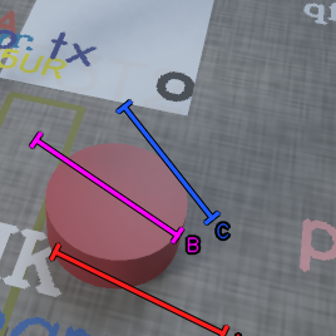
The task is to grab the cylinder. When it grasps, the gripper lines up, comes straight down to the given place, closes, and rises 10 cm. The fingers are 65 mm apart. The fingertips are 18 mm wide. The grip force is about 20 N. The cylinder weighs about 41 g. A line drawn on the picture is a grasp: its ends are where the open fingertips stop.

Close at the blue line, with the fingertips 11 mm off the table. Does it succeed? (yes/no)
no
